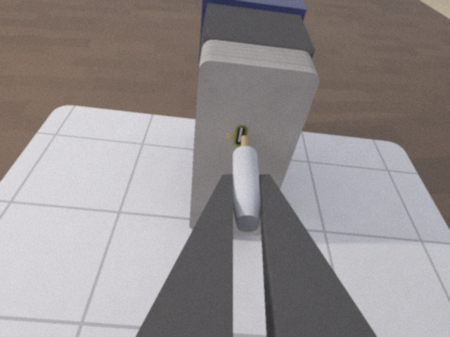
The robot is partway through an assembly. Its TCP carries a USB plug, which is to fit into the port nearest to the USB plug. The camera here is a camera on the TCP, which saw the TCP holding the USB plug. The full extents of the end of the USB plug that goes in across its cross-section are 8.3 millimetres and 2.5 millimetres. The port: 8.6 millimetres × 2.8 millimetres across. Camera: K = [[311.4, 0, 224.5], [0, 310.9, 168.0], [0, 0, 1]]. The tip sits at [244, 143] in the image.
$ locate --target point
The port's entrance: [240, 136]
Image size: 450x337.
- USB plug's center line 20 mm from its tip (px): [246, 184]
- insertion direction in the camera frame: [0.02, -0.71, 0.71]
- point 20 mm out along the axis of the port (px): [241, 175]
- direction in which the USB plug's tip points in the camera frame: [0.02, -0.71, 0.71]
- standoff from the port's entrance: 2.7 mm
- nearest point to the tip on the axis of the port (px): [240, 140]
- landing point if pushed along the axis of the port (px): [244, 139]
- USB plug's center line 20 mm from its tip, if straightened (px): [246, 184]
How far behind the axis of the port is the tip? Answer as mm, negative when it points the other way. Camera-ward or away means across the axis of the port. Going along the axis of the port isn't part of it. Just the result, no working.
1.5
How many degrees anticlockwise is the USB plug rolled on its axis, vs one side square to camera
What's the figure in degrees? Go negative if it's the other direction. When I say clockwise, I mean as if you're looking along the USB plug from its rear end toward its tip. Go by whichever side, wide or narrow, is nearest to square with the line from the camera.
-0.8
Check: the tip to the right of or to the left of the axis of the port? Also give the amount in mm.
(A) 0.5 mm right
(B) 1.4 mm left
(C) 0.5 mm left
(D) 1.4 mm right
D
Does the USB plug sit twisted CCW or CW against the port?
It sits twisted 10.0° CCW.
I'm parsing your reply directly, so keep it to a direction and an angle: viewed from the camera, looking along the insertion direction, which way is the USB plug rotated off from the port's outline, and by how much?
counterclockwise 10.0°
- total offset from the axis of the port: 2.1 mm
